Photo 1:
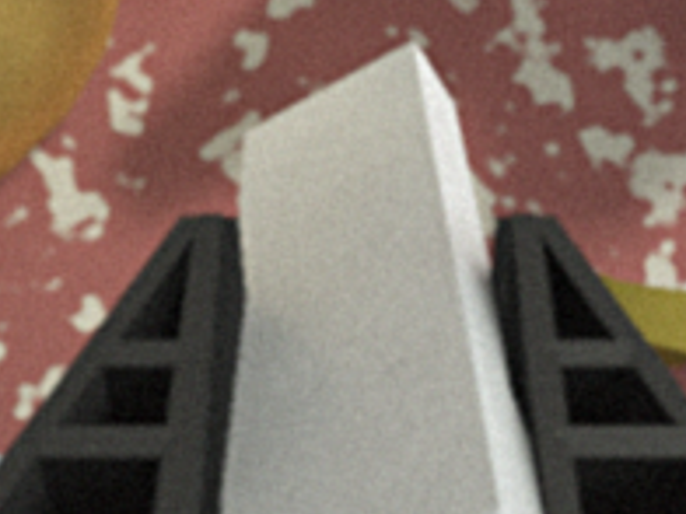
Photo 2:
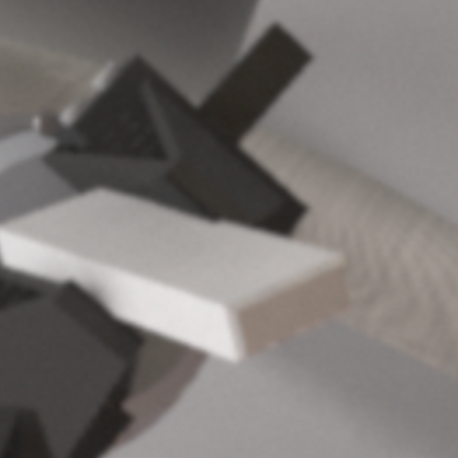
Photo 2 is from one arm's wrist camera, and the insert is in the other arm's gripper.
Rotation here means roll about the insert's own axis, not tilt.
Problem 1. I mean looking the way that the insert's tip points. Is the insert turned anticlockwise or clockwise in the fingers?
anticlockwise
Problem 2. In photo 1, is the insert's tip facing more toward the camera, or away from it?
away
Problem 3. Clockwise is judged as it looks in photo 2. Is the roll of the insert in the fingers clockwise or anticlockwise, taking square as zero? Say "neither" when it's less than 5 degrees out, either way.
clockwise
